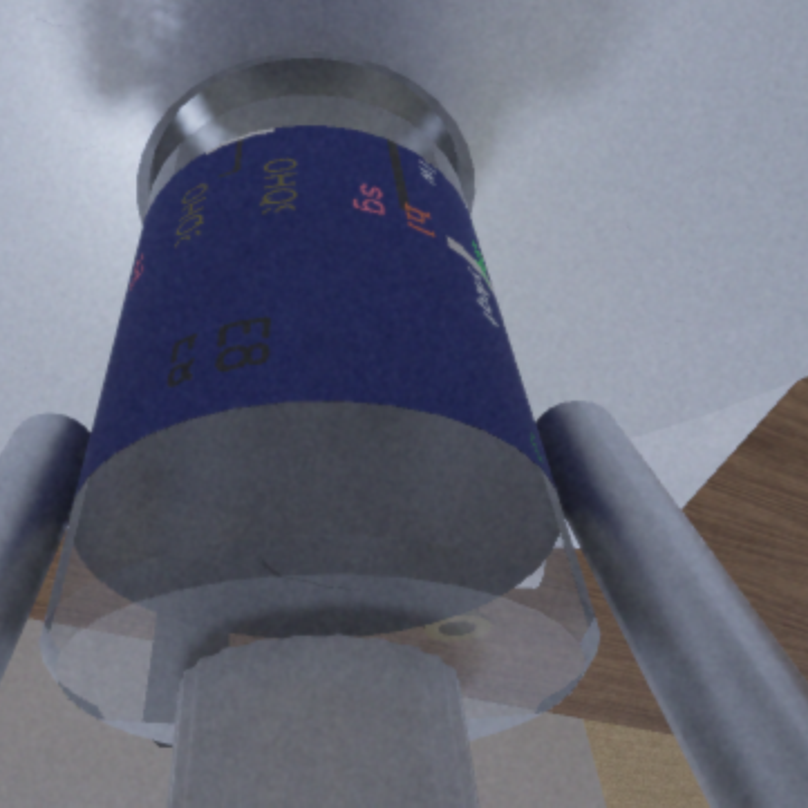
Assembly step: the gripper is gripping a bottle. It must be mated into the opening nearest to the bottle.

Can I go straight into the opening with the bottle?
Yes. It's lined up and straight, so push it straight in.
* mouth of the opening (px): (305, 208)
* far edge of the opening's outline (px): (308, 316)
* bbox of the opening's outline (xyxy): [148, 64, 463, 316]
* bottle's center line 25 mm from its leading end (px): (308, 336)
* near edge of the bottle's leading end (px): (302, 100)
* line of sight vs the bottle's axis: 40°
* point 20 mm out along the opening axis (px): (307, 285)
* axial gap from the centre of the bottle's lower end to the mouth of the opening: 5.6 mm
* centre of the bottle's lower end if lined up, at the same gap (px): (305, 228)
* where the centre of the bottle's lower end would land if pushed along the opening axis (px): (305, 208)
